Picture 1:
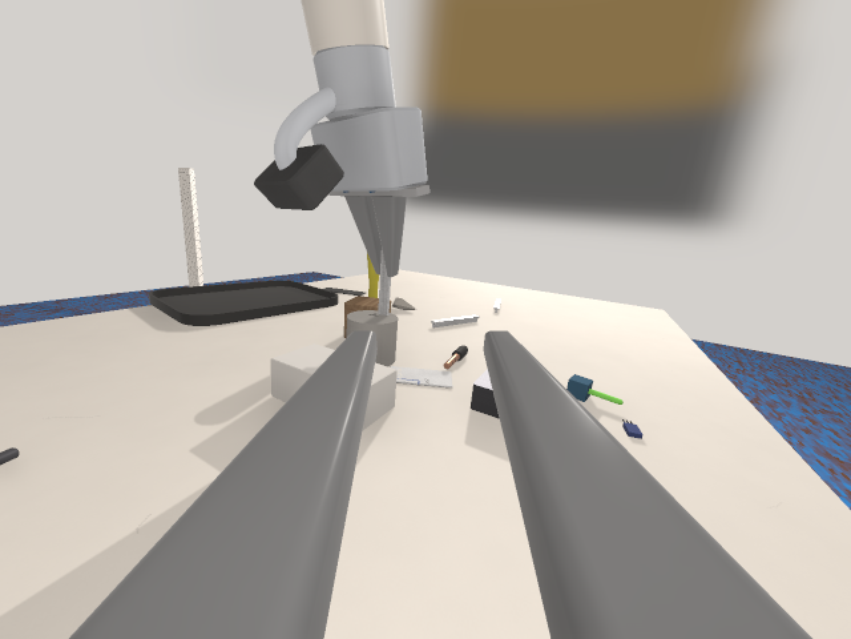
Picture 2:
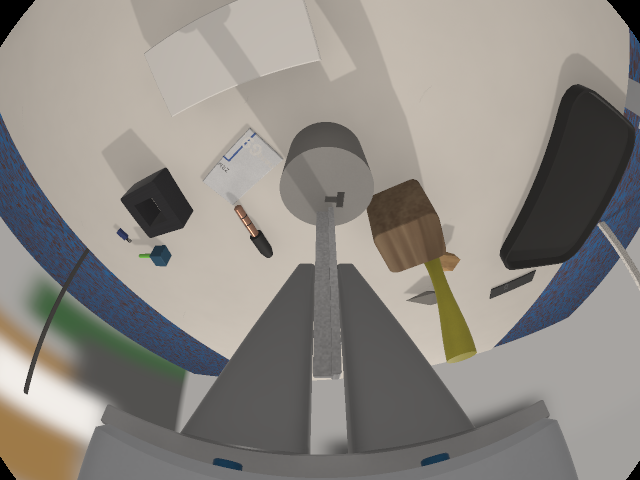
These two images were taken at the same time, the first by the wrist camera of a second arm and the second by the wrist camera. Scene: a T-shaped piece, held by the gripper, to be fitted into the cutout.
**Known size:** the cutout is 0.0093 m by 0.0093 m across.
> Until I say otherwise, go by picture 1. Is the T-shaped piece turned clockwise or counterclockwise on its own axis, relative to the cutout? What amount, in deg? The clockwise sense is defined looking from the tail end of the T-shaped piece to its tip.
counterclockwise, 2°
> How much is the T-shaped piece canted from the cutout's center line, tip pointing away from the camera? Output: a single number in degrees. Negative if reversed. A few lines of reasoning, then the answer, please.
If it were straight, the T-shaped piece would be seen about 75° from end-on
It's seen about 75° from end-on
Its tail end leans 75 - 75 = 0°
Answer: 0
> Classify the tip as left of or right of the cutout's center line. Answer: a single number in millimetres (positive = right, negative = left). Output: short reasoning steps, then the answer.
Tip at (384, 314), cutout at (374, 315)
Gap along the axis ≈ 0.1 mm
Pushed straight in, it lands at (384, 314)
Its miss has a component of 10.0 px right
Scale that way ≈ 1.05 px/mm
Offset = 10.0 / 1.05 = 9.5 mm
Answer: +9.5
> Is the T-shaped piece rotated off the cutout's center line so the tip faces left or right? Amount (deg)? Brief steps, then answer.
Tip at (384, 314)
30 mm back along its center line: (386, 284)
If it were straight, that would be at (386, 284)
The difference has a component of 0.0 px left
At about 1.07 px/mm, that's 0.0 / 1.07 = 0.0 mm
Its tail end leans asin(0.0 / 30) = 0° that way
Answer: 0°
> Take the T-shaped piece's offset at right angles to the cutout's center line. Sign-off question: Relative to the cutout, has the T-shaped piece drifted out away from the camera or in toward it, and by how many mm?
Out away from the camera, 2.1 mm
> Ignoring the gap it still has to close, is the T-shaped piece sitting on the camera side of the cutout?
No
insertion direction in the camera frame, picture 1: [-0.08, 0.96, 0.25]
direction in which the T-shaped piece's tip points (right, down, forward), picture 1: [-0.08, 0.96, 0.25]
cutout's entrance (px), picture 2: (334, 199)
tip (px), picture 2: (324, 212)
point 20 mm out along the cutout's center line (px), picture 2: (336, 225)
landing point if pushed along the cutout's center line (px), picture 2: (324, 212)
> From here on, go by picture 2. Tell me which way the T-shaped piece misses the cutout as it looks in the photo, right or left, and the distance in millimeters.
Left, 5.2 millimeters
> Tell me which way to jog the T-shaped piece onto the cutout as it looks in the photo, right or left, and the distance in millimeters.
Right, 5.2 millimeters
